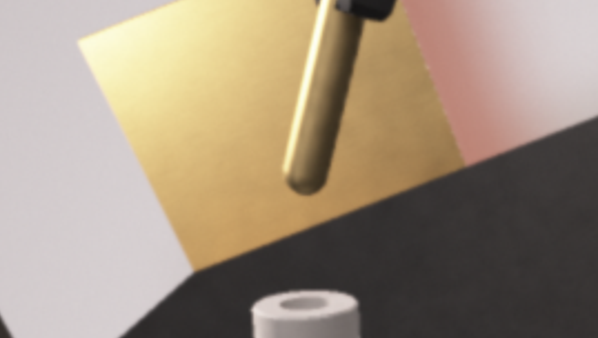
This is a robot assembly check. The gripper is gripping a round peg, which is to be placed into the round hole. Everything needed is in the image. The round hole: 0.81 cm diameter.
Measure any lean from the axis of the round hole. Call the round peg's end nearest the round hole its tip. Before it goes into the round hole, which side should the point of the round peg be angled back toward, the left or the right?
It should be angled back toward the right.
